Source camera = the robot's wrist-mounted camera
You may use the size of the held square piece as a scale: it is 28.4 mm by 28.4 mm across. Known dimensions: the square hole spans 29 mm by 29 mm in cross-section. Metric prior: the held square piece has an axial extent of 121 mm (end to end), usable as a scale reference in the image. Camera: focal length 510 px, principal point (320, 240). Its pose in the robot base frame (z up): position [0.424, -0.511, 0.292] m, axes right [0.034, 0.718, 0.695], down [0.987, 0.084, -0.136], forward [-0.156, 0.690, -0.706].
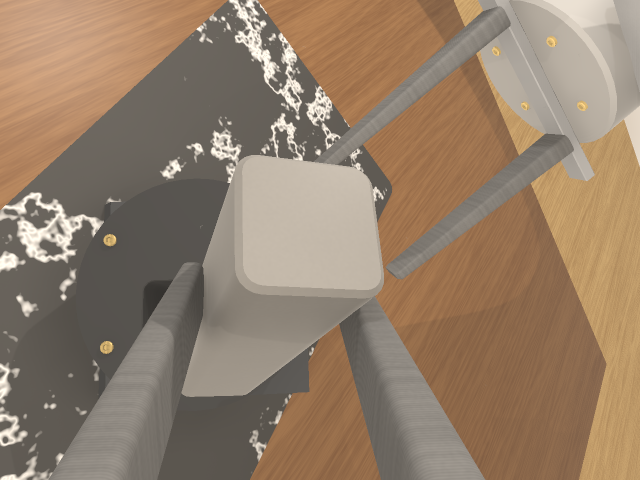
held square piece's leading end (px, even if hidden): (216, 358)
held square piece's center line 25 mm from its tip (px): (227, 343)
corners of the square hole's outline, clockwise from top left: (143, 281), (207, 279), (207, 343), (142, 345)
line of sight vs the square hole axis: 10°
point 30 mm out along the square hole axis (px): (161, 310)
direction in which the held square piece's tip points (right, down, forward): [-0.32, 0.41, 0.85]
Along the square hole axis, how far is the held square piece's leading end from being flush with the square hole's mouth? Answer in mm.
Unclear when looking along the axis: roughly 18 to 44 mm. A look from the side would help.
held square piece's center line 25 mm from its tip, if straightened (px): (208, 363)
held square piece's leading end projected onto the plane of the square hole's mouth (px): (224, 353)
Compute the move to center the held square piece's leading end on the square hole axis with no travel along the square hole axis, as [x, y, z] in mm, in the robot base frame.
[-19.4, -17.4, -13.9]
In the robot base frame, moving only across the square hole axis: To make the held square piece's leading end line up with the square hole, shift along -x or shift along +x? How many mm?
19 mm -x
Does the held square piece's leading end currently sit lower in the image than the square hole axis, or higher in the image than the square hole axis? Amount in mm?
19 mm lower
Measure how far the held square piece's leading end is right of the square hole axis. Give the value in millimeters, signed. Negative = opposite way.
23
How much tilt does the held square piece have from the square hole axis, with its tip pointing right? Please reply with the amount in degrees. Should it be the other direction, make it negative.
-13
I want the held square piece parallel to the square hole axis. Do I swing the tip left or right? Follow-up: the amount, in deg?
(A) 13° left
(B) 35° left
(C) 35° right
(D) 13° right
D
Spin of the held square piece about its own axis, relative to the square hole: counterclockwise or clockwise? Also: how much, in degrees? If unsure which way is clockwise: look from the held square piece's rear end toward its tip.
1° clockwise
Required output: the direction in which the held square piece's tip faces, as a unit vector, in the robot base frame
[0.26, 0.39, -0.88]
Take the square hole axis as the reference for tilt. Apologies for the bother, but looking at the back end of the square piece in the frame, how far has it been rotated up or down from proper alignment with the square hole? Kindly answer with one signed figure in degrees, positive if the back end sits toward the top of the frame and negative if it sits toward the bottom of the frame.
+16°
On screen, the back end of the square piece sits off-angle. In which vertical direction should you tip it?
Down
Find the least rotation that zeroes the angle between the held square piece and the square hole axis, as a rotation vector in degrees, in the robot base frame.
[14, 12, 10]
